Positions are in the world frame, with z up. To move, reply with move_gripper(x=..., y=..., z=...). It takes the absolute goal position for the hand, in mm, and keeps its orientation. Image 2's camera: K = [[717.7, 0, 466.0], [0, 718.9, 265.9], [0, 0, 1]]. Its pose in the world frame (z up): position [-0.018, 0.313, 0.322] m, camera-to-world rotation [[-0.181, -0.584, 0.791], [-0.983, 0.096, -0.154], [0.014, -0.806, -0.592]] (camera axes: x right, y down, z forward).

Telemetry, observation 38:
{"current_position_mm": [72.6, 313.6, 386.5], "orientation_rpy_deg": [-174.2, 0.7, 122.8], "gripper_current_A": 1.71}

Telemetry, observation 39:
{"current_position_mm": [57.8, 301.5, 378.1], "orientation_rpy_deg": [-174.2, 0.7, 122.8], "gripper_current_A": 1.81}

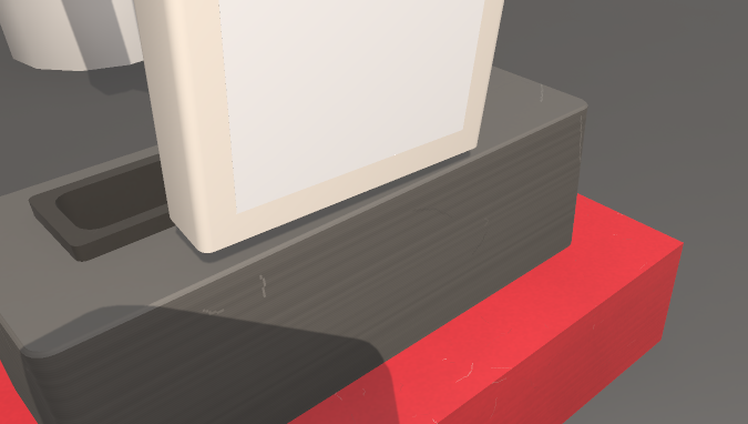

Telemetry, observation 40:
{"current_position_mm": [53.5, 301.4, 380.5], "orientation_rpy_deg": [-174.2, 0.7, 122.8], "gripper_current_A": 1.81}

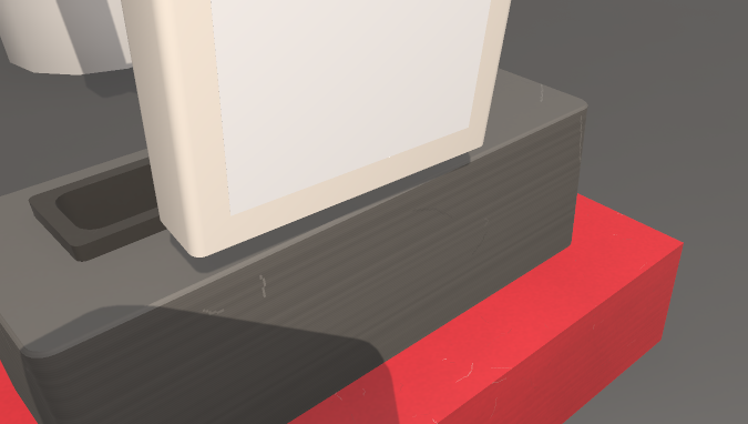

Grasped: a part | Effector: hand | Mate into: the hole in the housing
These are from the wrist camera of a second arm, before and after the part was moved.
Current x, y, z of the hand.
[53.5, 301.4, 380.5]

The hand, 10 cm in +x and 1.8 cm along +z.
move_gripper(x=153.5, y=301.4, z=398.5)
